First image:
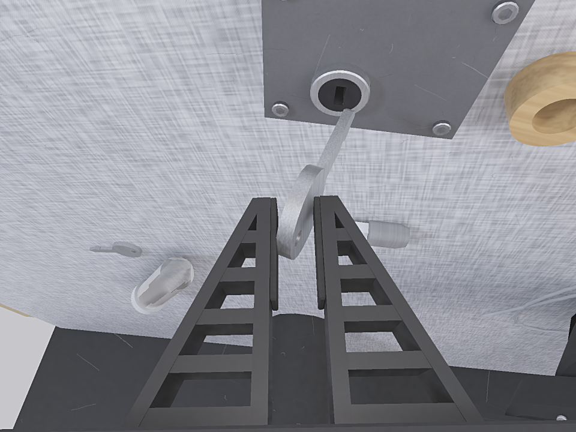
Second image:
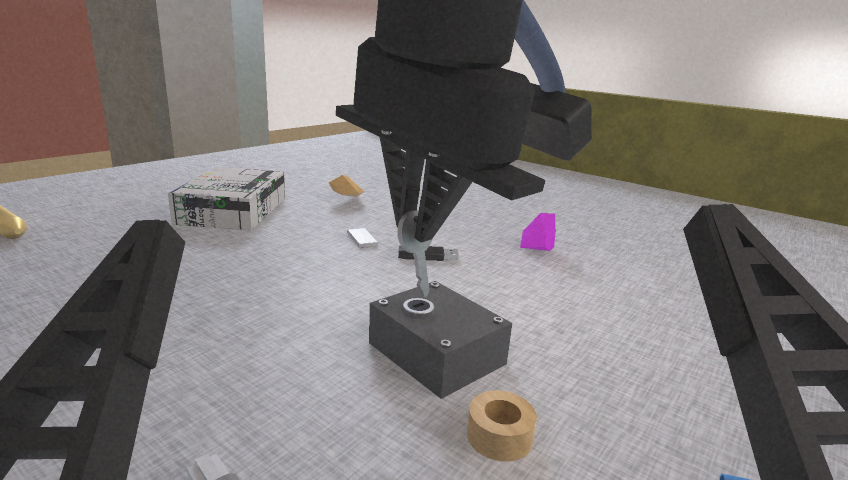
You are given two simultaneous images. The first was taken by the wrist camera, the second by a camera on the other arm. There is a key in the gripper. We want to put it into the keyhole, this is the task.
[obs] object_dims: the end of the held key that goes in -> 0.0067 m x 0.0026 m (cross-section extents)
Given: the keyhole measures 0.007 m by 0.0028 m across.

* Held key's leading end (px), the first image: (350, 112)
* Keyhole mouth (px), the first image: (339, 95)
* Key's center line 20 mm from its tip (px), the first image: (325, 163)
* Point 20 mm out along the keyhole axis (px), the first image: (335, 149)
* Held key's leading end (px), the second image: (424, 296)
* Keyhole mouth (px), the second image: (418, 305)
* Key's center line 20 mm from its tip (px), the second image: (419, 261)
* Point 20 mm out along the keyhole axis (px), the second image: (420, 272)
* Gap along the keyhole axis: 7 mm
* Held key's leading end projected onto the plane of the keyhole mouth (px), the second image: (423, 307)
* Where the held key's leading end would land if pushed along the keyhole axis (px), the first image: (351, 95)

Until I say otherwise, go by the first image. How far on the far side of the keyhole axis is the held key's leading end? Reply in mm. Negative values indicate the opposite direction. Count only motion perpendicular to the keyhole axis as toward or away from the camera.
0

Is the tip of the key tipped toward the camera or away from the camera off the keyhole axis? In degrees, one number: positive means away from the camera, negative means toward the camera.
2.0

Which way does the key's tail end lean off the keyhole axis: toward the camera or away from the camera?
Toward

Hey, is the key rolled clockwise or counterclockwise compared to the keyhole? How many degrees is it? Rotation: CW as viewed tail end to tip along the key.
3.6° counterclockwise

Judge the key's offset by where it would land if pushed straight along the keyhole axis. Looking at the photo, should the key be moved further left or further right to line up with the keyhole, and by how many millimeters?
Further left, 4 mm

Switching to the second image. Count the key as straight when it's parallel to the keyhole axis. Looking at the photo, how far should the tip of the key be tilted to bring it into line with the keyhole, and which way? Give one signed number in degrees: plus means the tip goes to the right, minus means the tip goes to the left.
-10.6°

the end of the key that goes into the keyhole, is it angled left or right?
right

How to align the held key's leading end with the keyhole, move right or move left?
Left

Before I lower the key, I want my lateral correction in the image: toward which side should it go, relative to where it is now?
The left.
